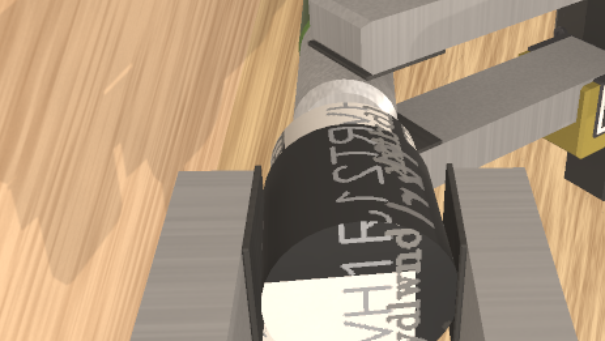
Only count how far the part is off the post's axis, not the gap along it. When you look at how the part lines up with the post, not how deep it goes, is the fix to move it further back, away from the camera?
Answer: Yes
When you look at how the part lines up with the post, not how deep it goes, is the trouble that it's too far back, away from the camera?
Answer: No
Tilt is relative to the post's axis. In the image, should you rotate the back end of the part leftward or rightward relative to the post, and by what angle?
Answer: Leftward, 4.0°
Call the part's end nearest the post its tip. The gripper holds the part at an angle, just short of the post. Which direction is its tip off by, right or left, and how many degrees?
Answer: Left, 4.0 degrees
